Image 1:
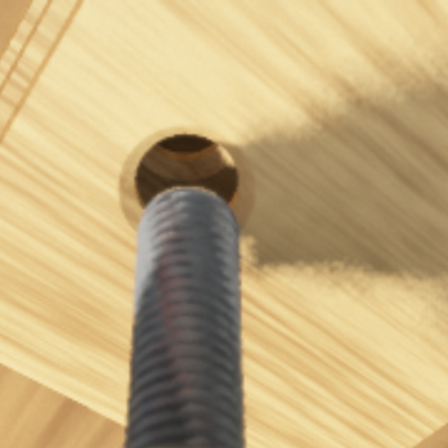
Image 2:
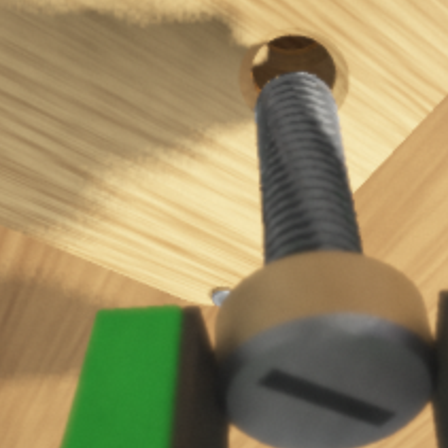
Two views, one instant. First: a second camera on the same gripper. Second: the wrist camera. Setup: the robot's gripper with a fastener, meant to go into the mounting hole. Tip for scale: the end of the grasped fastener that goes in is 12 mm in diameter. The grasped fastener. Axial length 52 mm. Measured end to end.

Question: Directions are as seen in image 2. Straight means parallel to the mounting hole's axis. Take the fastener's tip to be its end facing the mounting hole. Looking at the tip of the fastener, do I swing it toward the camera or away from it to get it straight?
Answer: Toward
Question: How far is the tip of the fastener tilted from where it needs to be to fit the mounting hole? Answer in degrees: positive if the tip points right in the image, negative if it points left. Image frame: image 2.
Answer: -2°
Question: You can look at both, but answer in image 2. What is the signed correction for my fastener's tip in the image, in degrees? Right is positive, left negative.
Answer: 2°
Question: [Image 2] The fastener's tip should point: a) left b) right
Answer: b
